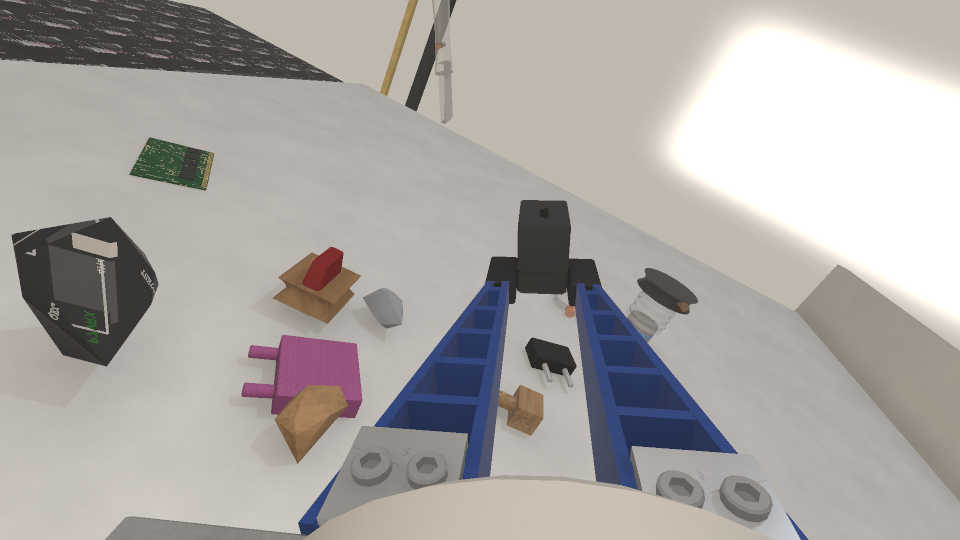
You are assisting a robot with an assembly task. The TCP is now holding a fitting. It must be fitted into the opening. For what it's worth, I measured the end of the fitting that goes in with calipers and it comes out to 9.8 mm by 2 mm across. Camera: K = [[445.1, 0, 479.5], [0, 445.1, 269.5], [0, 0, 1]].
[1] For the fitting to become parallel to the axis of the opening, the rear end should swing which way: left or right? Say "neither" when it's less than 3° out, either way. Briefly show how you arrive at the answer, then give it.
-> Tip at (446, 120)
30 mm back along its center line: (441, 13)
If it were straight, that would be at (440, 13)
The difference has a component of 2.1 px right
At about 3.43 px/mm, that's 2.1 / 3.43 = 0.6 mm
Its rear end leans asin(0.6 / 30) = 1° that way, so its tip points left
So: neither
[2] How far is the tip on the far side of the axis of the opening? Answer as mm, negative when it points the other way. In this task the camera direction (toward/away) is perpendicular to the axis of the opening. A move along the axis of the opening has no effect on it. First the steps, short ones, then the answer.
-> Tip at (446, 120), opening at (544, 212)
Gap along the axis ≈ 27.2 mm
Pushed straight in, it lands at (450, 201)
Its miss has a component of 12.7 px to the far side
Scale that way ≈ 0.98 px/mm
Offset = 12.7 / 0.98 = 13.0 mm
So: +13.0
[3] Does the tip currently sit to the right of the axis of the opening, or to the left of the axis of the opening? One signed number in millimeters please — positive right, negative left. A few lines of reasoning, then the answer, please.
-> Tip at (446, 120), opening at (544, 212)
Gap along the axis ≈ 27.2 mm
Pushed straight in, it lands at (450, 201)
Its miss has a component of 92.8 px left
Scale that way ≈ 2.96 px/mm
Offset = 92.8 / 2.96 = 31.4 mm
So: -31.4
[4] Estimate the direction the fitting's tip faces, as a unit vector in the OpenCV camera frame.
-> [0.01, 0.85, 0.53]
